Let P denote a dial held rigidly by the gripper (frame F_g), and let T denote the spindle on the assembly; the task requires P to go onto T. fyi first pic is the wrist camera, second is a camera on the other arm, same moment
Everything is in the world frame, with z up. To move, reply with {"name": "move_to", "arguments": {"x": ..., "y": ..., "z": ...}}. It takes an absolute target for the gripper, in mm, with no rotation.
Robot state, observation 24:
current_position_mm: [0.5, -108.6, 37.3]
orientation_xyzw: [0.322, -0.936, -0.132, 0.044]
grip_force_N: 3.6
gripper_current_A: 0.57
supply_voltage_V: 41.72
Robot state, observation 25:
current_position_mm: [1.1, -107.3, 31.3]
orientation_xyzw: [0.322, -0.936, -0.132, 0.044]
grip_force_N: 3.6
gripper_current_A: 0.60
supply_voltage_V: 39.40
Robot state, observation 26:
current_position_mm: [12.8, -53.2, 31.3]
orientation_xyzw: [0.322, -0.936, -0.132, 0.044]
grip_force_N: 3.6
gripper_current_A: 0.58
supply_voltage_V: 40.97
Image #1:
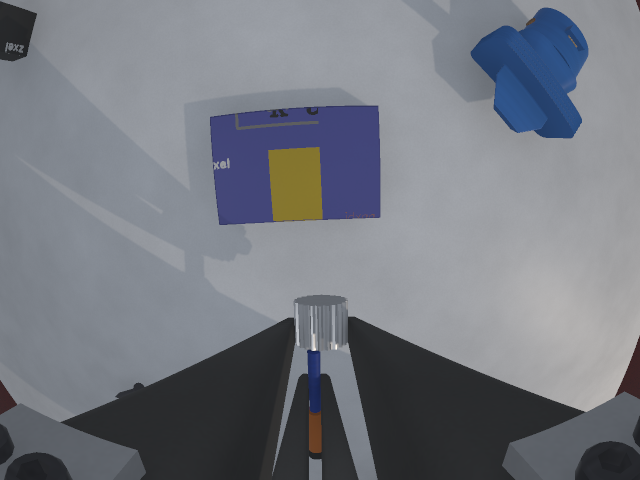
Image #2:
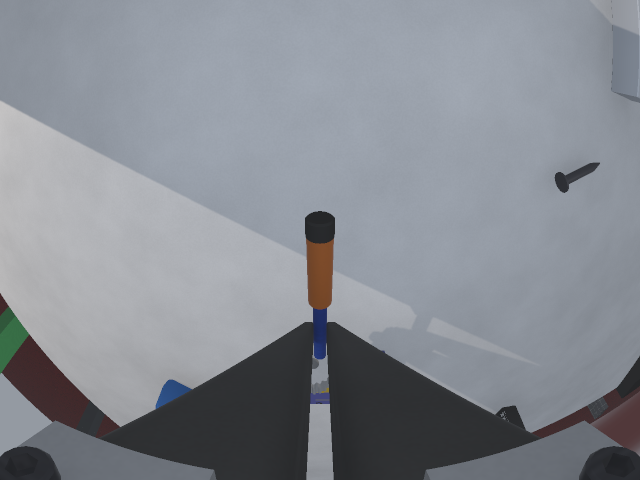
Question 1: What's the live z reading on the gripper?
31.3
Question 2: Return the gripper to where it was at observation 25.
{"name": "move_to", "arguments": {"x": 1.1, "y": -107.3, "z": 31.3}}
